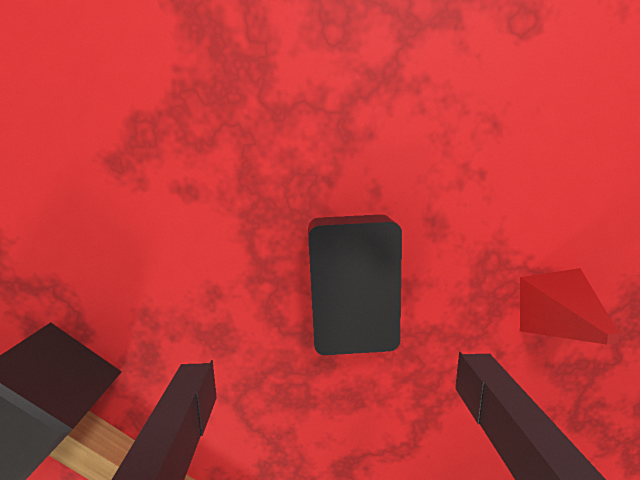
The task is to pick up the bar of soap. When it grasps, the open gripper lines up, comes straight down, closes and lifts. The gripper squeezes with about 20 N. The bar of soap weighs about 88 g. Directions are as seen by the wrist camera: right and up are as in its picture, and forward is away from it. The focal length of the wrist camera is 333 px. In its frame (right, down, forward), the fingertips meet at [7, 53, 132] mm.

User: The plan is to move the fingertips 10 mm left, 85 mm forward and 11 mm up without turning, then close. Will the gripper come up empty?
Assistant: Yes

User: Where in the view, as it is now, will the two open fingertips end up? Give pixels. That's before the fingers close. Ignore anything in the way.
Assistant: [240, 306] and [387, 302]

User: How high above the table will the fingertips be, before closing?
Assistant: 9 mm
